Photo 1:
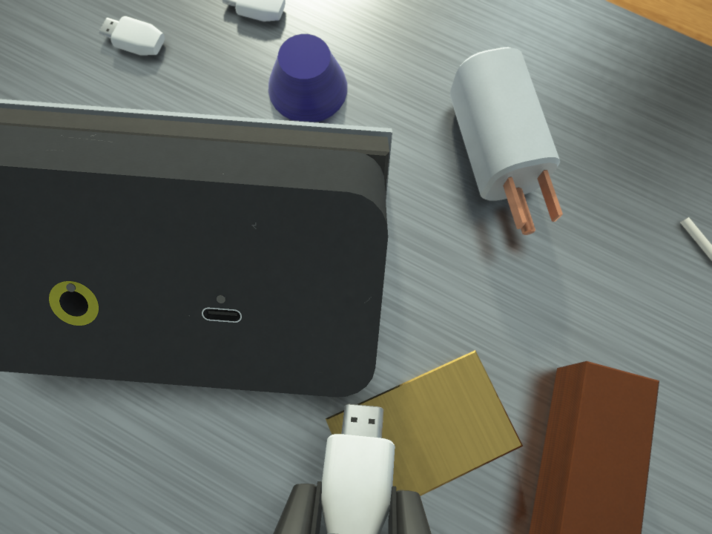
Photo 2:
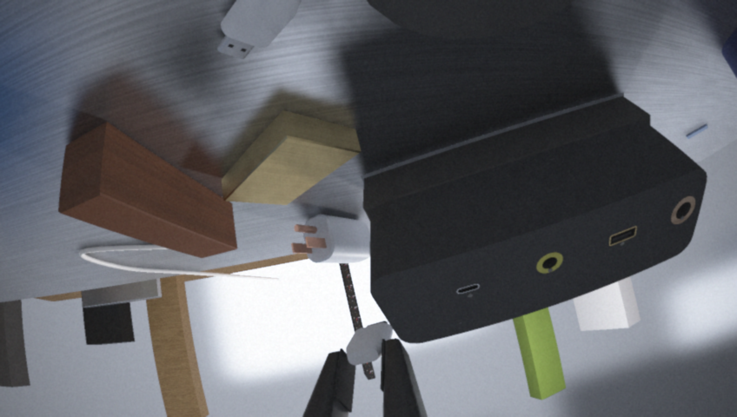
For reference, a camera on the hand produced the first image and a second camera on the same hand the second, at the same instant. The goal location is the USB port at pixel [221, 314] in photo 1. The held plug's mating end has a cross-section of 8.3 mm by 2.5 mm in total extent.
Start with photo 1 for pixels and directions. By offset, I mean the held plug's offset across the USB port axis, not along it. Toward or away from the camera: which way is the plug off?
Away from the camera
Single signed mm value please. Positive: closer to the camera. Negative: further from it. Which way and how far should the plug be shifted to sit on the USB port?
4.4
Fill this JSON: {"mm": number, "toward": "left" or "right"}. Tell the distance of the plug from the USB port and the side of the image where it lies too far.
{"mm": 35.3, "toward": "right"}
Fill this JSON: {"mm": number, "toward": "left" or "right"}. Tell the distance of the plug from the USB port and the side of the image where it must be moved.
{"mm": 35.3, "toward": "left"}
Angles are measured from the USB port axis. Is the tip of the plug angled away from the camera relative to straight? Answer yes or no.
no
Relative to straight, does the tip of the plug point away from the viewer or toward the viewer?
toward
